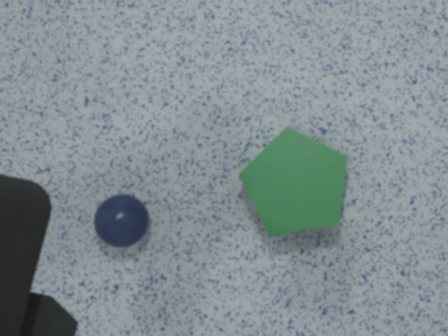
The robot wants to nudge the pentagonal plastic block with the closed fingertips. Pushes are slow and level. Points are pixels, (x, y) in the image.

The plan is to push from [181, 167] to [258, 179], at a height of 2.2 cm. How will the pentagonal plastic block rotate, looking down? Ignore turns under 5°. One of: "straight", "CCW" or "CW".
straight
